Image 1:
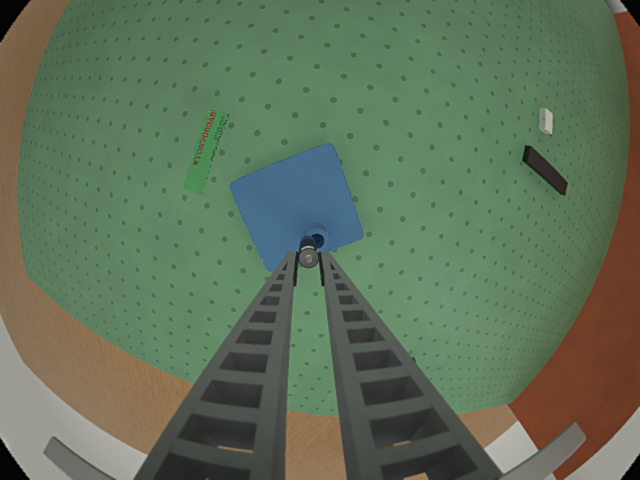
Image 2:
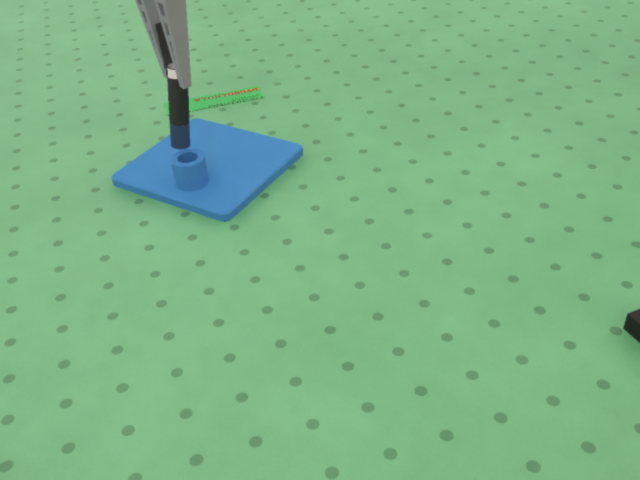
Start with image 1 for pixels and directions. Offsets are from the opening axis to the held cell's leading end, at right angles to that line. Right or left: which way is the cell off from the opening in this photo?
It's off to the left.

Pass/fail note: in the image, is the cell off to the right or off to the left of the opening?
Off to the left

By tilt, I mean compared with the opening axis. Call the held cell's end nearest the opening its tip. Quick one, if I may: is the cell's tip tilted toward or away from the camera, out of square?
Away

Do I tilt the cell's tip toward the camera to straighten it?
Yes.

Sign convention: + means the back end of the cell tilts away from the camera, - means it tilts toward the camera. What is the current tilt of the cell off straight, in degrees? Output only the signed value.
-9
